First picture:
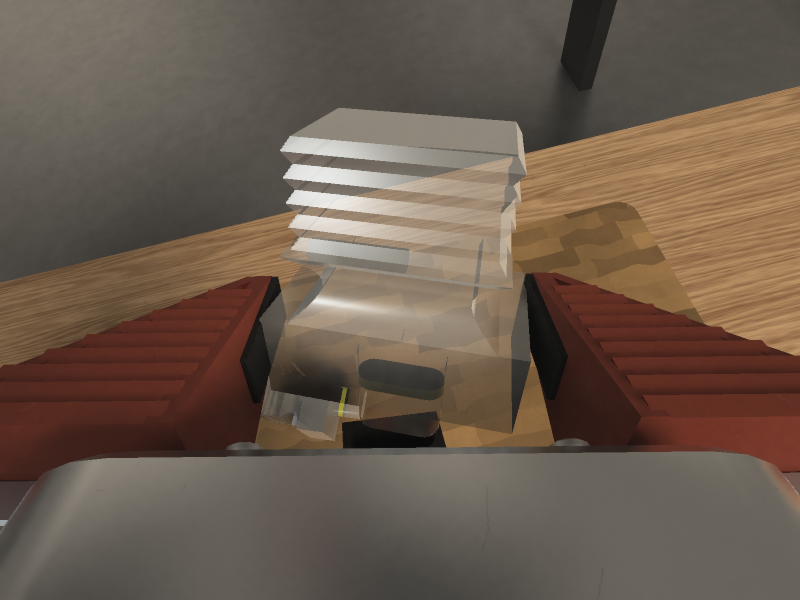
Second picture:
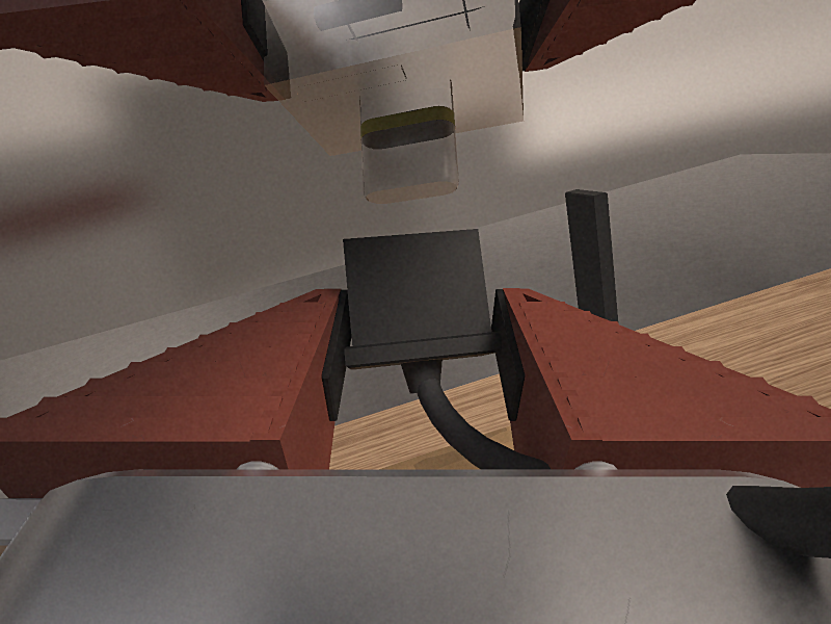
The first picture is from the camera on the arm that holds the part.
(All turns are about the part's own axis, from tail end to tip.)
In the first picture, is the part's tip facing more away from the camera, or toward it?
away
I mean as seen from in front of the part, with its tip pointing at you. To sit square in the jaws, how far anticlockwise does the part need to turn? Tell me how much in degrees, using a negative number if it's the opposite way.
-12.0
